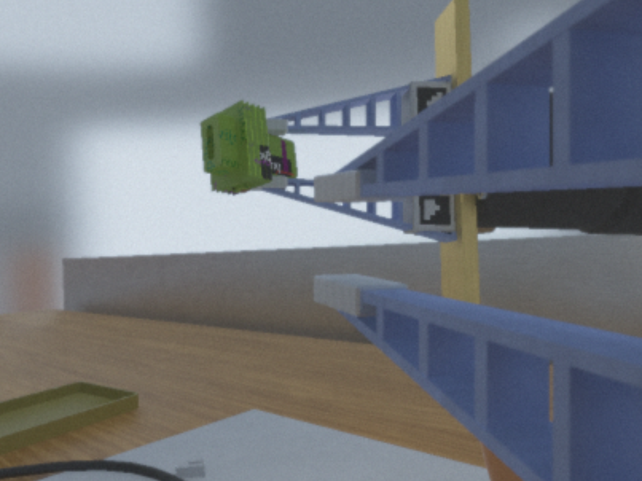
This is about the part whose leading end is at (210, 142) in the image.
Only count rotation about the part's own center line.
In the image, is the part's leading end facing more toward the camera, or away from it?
Toward

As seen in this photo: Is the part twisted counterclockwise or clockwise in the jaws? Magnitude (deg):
9° counterclockwise
